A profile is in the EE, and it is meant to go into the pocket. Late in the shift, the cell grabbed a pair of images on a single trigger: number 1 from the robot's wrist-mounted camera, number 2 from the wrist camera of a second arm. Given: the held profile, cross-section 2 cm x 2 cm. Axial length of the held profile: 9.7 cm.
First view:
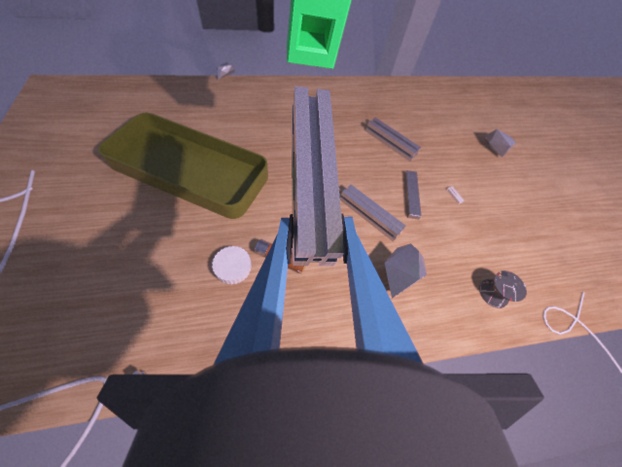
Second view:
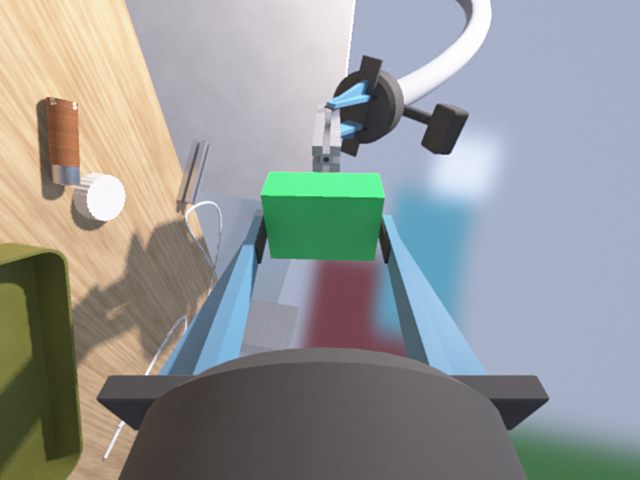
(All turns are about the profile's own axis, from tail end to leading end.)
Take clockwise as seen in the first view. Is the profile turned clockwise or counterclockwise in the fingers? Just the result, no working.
clockwise

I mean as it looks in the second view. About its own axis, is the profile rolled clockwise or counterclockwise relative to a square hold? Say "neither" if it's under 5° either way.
counterclockwise

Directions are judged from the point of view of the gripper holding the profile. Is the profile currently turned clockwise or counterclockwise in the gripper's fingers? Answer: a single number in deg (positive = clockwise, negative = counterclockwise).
11
